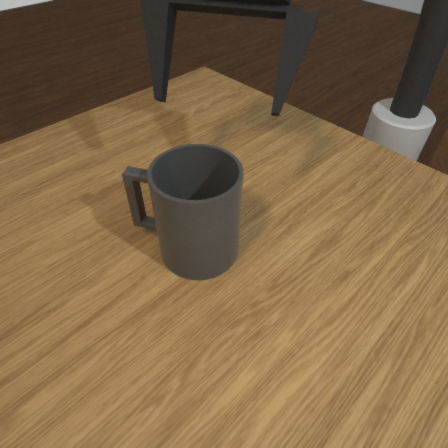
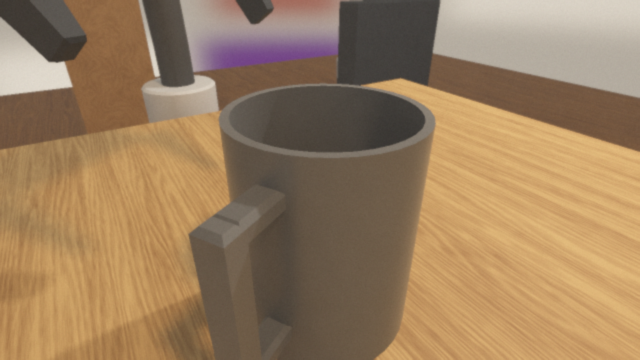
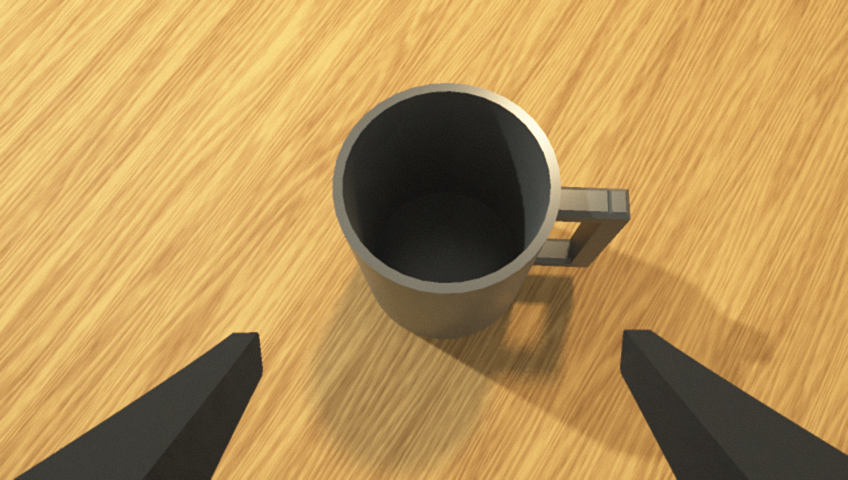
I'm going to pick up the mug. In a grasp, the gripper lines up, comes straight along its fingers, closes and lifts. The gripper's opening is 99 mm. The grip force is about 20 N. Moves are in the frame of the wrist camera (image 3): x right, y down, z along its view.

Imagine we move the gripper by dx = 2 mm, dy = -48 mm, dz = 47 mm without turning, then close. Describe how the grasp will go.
It's held firmly, and lifts cleanly.

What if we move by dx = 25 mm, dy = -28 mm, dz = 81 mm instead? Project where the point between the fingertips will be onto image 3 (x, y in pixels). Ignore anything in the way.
(495, 246)

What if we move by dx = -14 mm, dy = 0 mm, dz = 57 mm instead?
(399, 322)

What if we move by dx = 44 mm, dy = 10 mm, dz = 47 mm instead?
(561, 354)

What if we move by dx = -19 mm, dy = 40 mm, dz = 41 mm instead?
(381, 444)

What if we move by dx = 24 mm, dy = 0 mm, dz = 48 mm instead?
(504, 325)

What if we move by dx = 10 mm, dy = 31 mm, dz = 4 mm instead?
(473, 457)

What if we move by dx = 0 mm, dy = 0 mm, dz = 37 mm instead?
(436, 330)

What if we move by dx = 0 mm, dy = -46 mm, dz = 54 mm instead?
(435, 197)
